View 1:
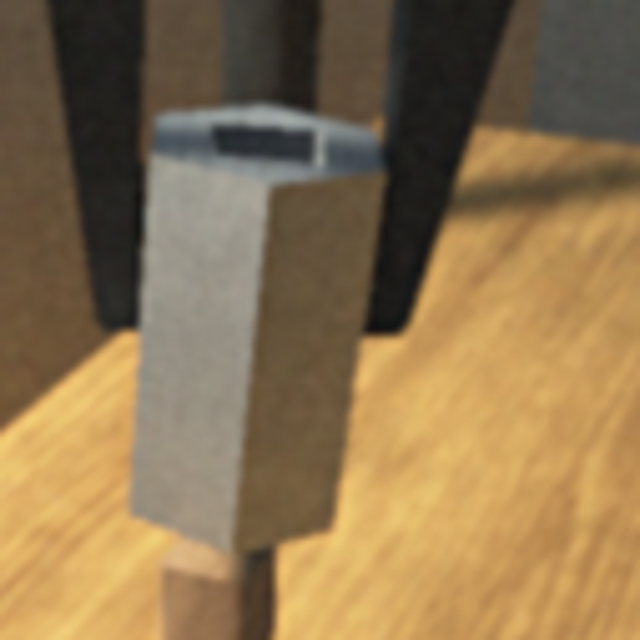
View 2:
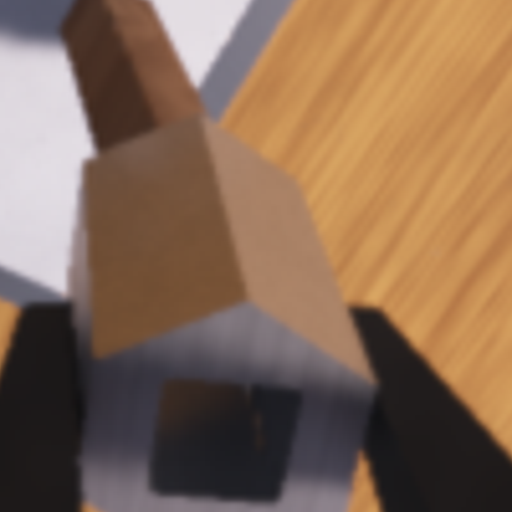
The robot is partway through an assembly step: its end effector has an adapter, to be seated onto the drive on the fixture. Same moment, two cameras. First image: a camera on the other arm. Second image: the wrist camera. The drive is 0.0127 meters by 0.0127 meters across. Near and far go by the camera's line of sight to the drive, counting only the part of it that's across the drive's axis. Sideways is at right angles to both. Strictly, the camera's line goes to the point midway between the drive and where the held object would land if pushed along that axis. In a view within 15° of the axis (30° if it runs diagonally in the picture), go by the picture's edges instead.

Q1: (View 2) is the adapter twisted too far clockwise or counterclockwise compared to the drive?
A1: counterclockwise
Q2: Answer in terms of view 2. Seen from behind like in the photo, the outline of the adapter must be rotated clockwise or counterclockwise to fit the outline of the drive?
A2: clockwise
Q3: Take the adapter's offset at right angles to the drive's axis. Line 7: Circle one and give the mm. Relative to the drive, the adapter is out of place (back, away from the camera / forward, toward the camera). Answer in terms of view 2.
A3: Forward, toward the camera, 1.9 mm
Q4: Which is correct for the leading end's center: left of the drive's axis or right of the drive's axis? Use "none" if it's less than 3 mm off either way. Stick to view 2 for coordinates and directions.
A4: none
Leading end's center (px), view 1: (231, 496)
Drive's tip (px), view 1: (219, 551)
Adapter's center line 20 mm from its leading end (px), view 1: (245, 355)
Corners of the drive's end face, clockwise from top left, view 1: (195, 519), (280, 539), (244, 585), (156, 564)
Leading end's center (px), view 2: (181, 226)
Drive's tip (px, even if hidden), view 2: (179, 206)
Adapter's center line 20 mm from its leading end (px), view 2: (196, 305)
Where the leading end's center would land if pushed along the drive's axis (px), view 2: (169, 195)
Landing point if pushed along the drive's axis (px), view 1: (230, 557)
